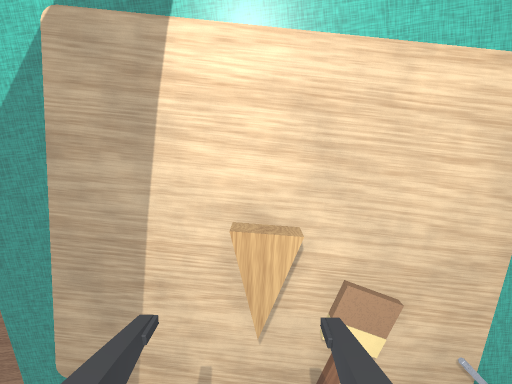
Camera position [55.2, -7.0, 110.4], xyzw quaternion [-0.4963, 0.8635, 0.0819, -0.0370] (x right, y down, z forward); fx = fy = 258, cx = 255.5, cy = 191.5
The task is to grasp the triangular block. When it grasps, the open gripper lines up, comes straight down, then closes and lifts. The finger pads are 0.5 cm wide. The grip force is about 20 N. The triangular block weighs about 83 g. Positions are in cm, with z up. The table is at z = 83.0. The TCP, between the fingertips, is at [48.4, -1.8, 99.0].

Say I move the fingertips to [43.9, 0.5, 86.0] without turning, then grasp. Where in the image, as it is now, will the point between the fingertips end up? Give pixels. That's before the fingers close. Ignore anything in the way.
[251, 279]

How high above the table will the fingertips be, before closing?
3.0 cm

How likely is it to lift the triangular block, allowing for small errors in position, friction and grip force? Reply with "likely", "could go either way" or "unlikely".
could go either way

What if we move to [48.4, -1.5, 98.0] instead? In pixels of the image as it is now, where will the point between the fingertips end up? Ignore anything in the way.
[235, 310]

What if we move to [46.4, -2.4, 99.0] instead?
[268, 346]

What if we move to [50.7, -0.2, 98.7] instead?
[186, 294]

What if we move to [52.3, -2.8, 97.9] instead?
[217, 238]

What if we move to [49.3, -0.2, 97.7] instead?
[207, 304]

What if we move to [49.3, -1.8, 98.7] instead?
[230, 301]

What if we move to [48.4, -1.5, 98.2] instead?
[235, 312]
